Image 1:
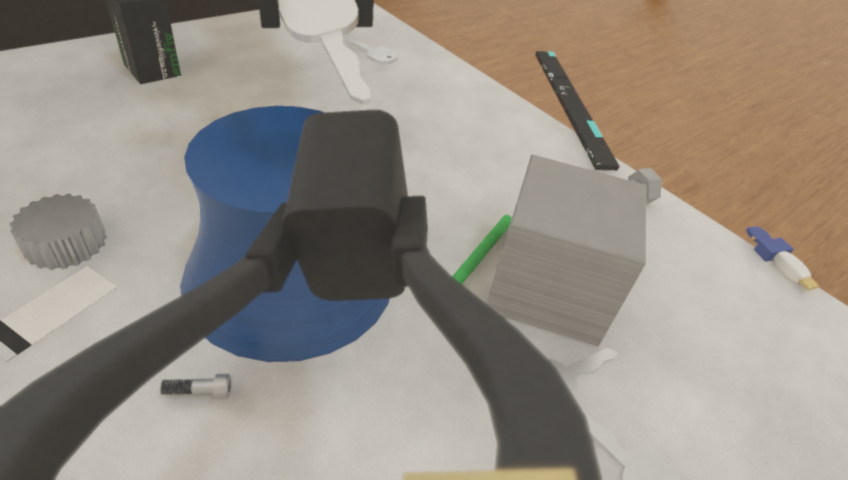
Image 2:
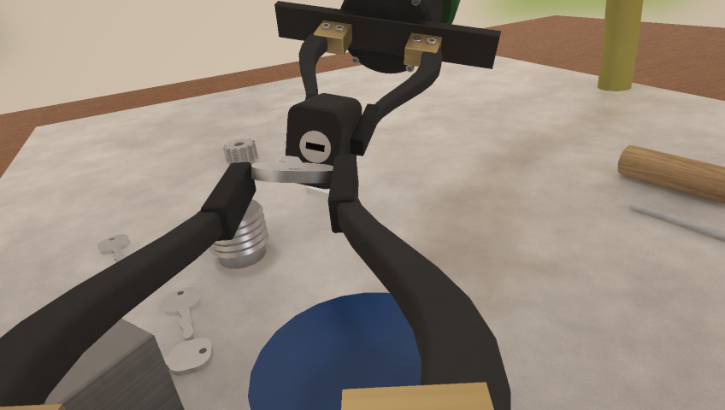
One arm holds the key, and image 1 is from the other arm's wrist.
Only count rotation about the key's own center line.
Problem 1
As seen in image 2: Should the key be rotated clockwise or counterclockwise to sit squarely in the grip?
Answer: counterclockwise

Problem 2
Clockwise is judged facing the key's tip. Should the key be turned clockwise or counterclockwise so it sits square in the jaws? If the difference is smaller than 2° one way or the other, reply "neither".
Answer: clockwise

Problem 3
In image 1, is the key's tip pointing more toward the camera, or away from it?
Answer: toward
